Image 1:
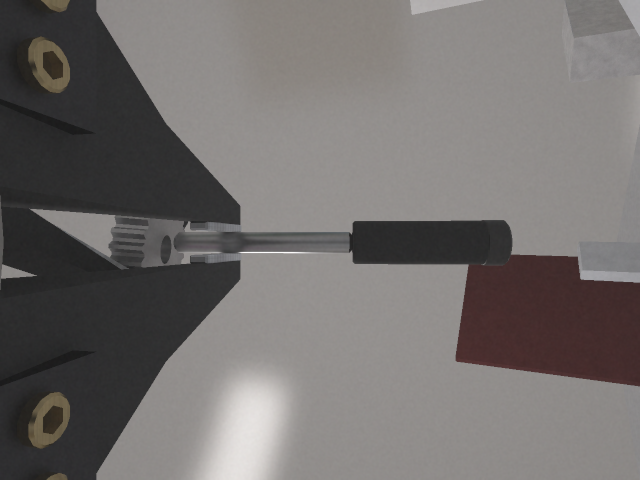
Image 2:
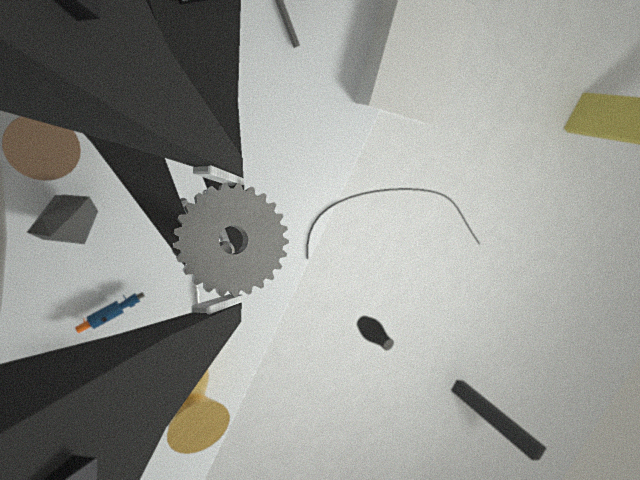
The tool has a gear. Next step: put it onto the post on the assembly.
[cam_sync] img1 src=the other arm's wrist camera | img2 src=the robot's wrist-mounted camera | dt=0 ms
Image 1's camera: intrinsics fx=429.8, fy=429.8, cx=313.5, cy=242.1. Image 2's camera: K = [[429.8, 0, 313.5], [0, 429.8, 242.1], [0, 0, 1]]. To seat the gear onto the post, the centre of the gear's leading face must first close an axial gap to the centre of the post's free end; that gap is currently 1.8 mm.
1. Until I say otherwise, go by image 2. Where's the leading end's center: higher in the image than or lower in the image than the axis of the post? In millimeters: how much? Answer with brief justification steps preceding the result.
Leading end at (229, 240), post at (225, 250)
Gap along the axis ≈ 1.8 mm
Pushed straight on, it lands at (228, 239)
Its miss has a component of 11.0 px toward the top of the picture
Scale that way ≈ 3.36 px/mm
Offset = 11.0 / 3.36 = 3.3 mm
=> 3.3 mm higher
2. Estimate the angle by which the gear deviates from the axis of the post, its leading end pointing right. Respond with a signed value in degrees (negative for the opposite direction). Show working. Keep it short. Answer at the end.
Leading end at (229, 240)
10 mm back along its center line: (234, 240)
If it were straight, that would be at (237, 240)
The difference has a component of 3.1 px left
At about 3.62 px/mm, that's 3.1 / 3.62 = 0.9 mm
Its rear end leans asin(0.9 / 10) = 5° that way, so its leading end points right
=> +5
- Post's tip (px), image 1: (176, 242)
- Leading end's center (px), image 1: (166, 249)
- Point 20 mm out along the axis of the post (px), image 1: (108, 242)
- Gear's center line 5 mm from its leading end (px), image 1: (148, 248)
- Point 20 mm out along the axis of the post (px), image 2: (242, 252)
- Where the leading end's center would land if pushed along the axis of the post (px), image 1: (172, 249)
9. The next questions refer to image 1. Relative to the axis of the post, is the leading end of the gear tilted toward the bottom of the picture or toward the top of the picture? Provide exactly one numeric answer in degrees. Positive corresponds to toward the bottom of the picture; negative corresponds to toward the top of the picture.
+5
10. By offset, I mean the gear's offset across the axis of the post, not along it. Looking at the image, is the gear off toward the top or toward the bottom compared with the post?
It's off toward the bottom of the image.
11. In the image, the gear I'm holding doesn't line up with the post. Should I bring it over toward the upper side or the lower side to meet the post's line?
upper
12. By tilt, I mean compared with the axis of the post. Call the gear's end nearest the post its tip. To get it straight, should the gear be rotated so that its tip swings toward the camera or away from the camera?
Toward the camera
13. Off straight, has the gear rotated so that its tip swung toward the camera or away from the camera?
Away from the camera
